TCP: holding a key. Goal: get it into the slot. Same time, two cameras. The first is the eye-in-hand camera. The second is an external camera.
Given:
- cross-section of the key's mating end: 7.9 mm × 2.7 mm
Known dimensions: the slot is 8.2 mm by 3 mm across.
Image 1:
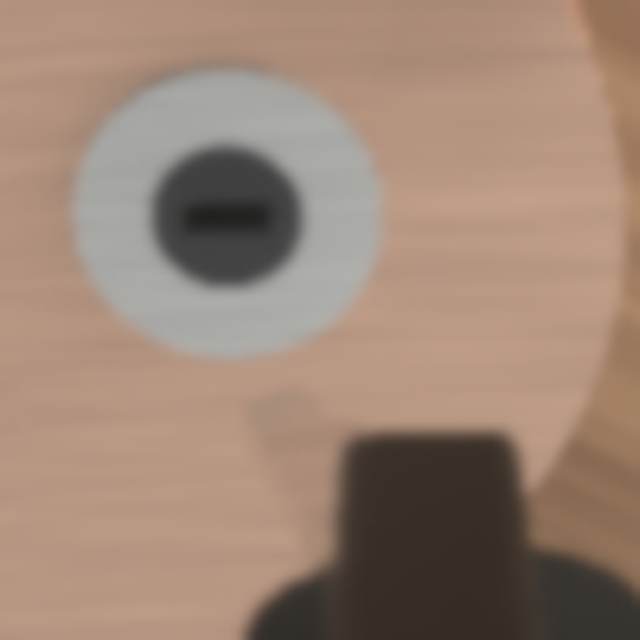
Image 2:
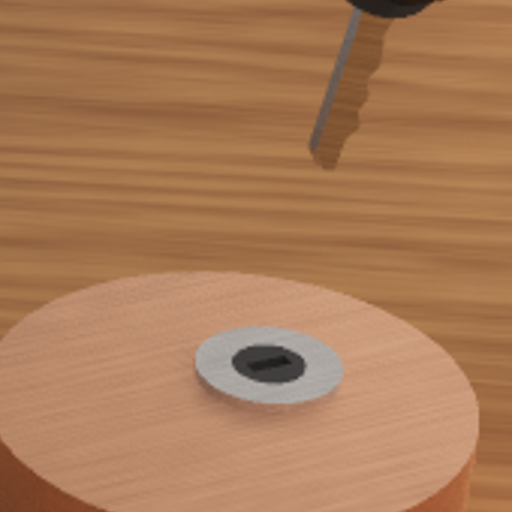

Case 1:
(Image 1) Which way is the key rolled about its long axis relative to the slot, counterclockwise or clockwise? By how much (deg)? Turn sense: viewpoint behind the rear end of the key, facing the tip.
0°
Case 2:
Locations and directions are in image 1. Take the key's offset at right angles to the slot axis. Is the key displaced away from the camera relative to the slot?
No
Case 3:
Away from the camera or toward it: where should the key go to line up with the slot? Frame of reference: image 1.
Away from it
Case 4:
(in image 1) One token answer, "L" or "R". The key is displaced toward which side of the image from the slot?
R
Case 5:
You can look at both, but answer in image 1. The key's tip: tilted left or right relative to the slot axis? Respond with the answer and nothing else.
Left
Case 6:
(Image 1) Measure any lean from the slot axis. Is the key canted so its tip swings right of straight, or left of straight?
Left
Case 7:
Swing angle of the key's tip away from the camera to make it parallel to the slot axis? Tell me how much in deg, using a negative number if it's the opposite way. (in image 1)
-7
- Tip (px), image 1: (287, 405)
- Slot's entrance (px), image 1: (226, 217)
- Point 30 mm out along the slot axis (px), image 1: (195, 361)
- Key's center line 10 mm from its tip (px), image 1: (322, 459)
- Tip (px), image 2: (324, 167)
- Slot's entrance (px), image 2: (269, 363)
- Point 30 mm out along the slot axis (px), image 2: (284, 220)
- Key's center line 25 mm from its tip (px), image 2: (370, 31)
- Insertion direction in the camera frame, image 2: [-0.04, 0.82, 0.57]
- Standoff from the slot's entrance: 38.9 mm
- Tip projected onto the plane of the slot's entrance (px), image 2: (302, 355)
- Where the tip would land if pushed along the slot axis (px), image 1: (310, 210)
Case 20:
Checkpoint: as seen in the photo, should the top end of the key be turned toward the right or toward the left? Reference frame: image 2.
left
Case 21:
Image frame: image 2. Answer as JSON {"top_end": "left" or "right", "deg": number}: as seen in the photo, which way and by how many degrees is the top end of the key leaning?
{"top_end": "right", "deg": 12}
